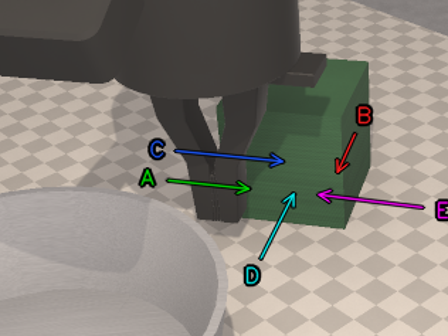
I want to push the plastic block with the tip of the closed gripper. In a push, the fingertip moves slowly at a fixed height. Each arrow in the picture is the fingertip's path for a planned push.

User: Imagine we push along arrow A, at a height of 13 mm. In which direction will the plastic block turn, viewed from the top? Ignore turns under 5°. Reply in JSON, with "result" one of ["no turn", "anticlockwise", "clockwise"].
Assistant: {"result": "anticlockwise"}
